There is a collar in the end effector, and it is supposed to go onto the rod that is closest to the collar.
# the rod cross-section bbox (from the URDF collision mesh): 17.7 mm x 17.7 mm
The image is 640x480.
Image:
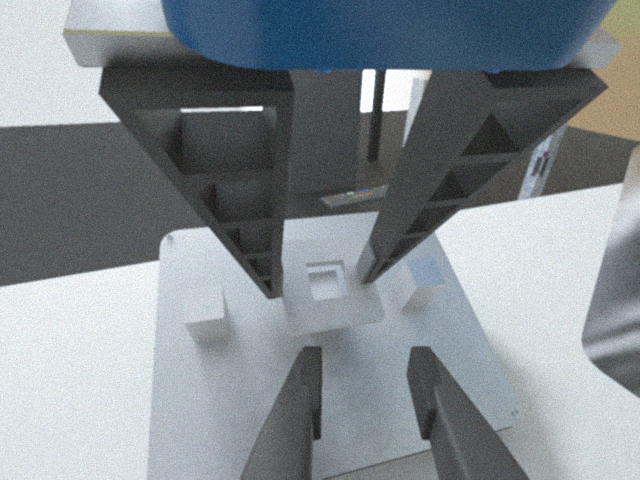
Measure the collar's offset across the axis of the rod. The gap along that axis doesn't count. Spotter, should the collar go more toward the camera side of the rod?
No
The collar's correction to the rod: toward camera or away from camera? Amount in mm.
Away from camera, 1 mm.
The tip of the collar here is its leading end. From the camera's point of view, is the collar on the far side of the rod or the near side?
The near side
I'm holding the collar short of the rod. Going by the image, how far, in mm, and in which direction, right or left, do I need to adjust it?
1 mm, left
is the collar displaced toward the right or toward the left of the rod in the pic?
toward the right
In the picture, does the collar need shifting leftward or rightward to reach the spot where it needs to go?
It needs shifting leftward.
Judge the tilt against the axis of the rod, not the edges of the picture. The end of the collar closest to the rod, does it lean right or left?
It leans left.
